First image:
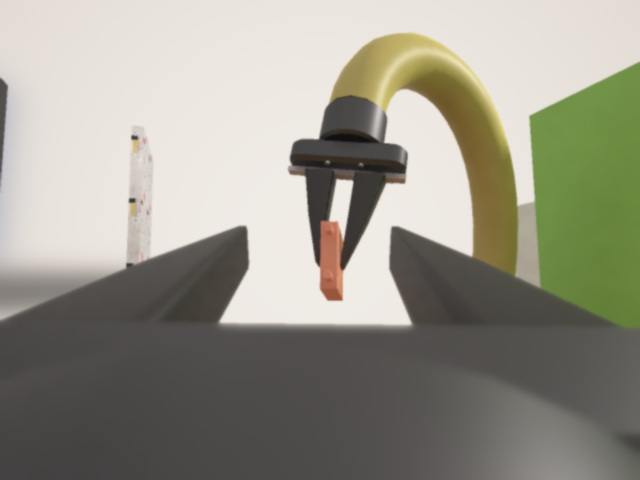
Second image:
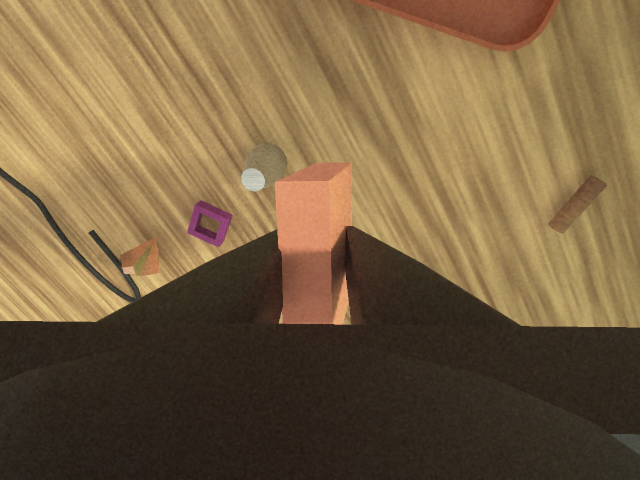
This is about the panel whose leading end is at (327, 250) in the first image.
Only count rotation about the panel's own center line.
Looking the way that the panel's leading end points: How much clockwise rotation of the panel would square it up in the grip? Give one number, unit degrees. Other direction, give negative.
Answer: -8.8

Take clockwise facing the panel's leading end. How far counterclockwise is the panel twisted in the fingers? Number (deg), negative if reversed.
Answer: 8.8

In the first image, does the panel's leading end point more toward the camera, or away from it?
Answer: toward

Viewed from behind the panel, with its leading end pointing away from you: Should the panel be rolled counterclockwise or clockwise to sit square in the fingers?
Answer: counterclockwise

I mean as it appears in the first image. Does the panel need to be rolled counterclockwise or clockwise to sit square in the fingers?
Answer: clockwise
